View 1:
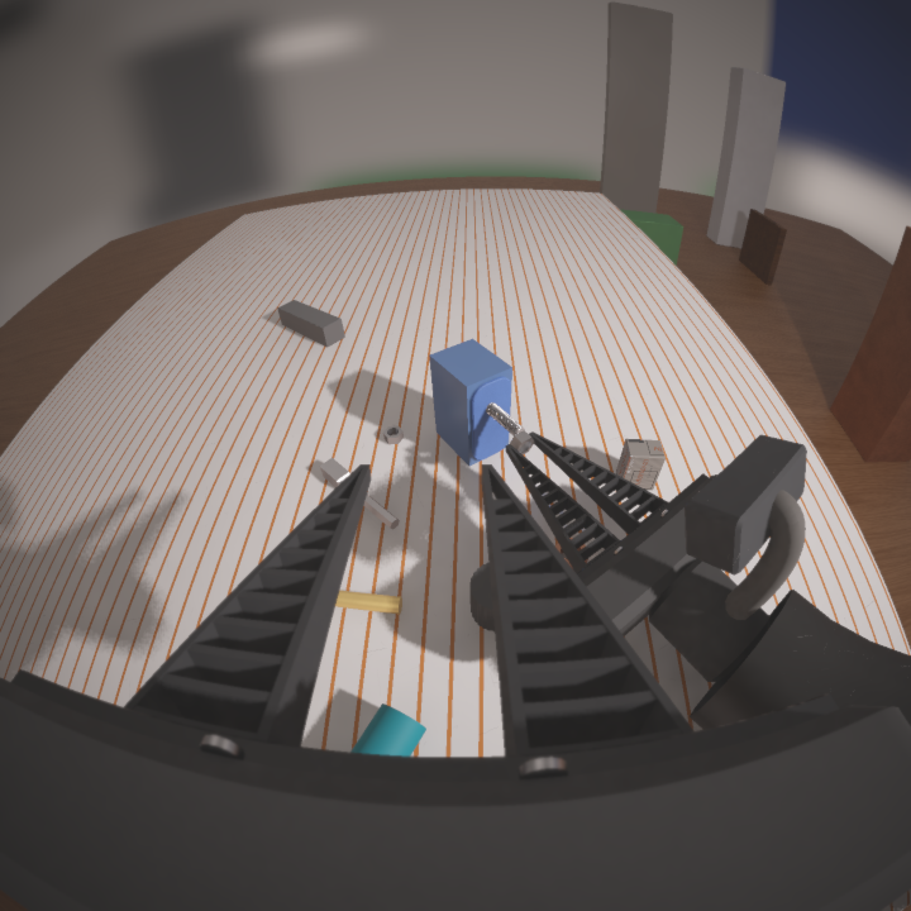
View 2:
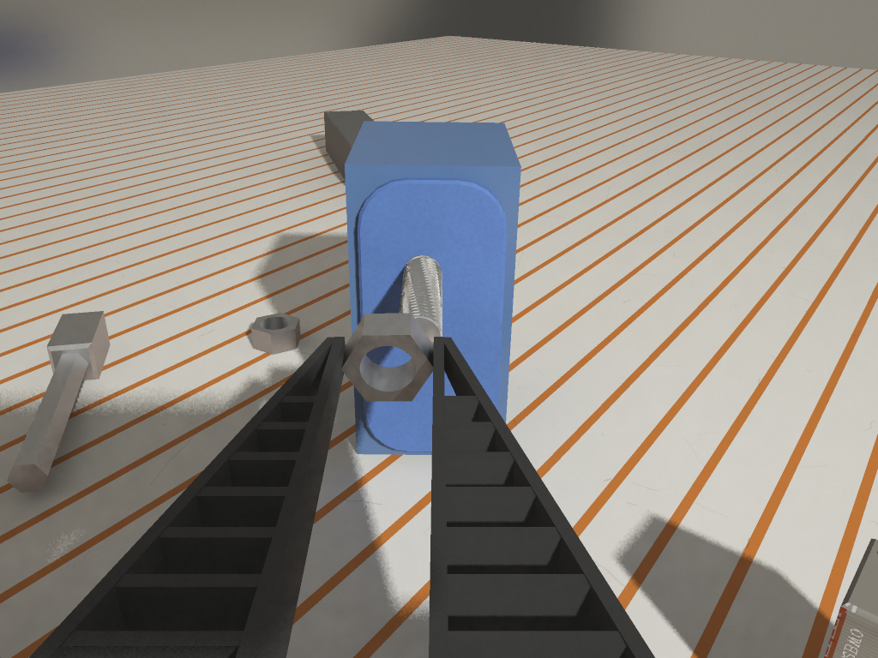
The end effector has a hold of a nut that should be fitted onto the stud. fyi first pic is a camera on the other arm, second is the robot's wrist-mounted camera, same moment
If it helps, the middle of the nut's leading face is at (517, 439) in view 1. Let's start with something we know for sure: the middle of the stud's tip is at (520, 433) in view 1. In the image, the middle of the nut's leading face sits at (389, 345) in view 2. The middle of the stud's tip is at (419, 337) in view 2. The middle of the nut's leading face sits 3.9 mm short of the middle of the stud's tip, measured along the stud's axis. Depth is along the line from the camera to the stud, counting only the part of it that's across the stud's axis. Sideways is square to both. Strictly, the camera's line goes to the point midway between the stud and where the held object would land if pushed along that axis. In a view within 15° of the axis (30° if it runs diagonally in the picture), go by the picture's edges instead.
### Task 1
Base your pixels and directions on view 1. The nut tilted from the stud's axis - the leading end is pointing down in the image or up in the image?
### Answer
Up

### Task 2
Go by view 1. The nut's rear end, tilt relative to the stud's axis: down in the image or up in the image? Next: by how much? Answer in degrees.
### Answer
Down, 3.2°

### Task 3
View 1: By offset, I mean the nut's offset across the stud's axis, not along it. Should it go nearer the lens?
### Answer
No
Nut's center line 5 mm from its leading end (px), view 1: (523, 445)
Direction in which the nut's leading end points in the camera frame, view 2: [-0.01, -0.53, 0.84]
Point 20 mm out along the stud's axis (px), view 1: (542, 452)
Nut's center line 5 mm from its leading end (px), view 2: (388, 362)

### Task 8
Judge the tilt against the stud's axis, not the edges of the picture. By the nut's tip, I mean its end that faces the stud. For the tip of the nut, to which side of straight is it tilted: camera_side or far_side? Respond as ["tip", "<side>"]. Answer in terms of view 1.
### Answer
["tip", "camera_side"]
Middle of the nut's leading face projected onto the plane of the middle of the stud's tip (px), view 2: (391, 335)
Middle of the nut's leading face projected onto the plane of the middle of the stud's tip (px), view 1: (513, 436)
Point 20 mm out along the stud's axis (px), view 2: (416, 398)
